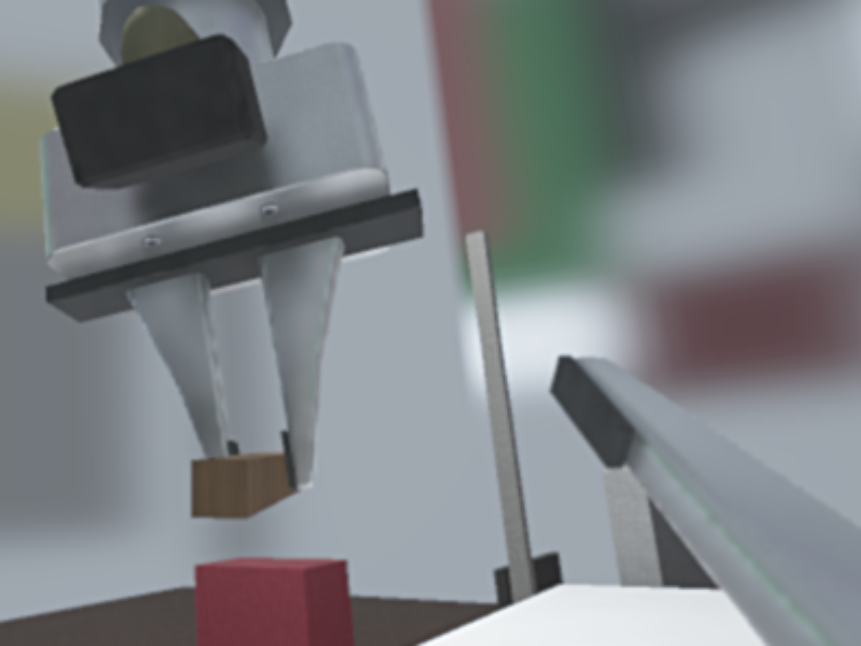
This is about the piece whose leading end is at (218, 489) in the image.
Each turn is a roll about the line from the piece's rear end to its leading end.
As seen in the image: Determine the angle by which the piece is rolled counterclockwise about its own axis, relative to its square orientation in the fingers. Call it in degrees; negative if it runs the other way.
-10
